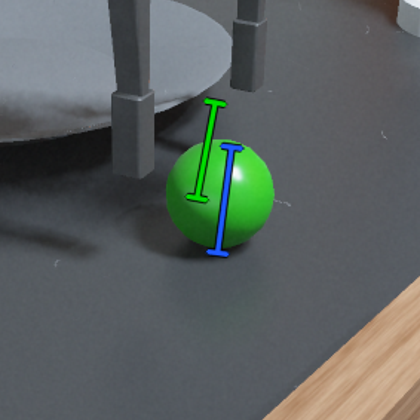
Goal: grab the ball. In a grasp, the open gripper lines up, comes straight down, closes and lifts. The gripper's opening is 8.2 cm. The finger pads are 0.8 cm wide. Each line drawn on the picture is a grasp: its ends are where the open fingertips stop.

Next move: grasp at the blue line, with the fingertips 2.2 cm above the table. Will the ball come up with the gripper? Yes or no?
Yes
